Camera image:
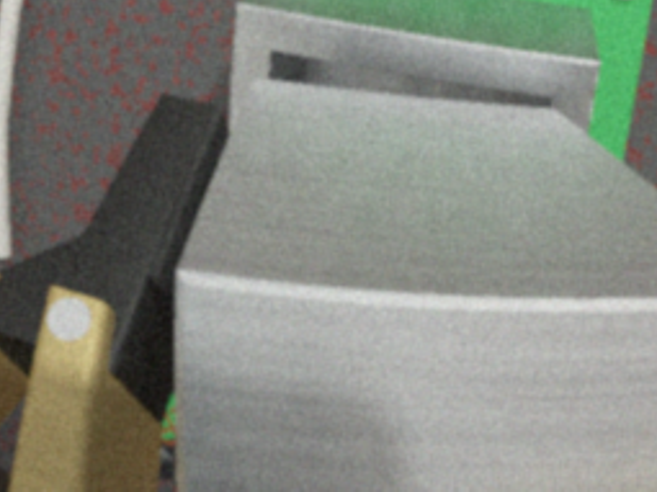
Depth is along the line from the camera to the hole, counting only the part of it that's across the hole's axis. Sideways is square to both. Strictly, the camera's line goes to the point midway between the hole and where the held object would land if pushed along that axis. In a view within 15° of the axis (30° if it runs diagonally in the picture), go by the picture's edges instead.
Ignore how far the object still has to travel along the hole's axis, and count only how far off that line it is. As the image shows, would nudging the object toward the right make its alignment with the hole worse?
Yes
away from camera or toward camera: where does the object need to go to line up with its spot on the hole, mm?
away from camera, 0.9 mm
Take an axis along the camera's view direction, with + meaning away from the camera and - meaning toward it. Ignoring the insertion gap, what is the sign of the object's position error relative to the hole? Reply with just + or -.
-
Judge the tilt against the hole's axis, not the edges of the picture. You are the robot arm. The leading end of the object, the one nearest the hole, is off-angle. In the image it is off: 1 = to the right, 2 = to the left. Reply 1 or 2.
2
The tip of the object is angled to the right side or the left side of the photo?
It is angled to the left side.
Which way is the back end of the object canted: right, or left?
It's canted right.
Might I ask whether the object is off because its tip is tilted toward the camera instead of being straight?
No
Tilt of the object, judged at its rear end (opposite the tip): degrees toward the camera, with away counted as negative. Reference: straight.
13°
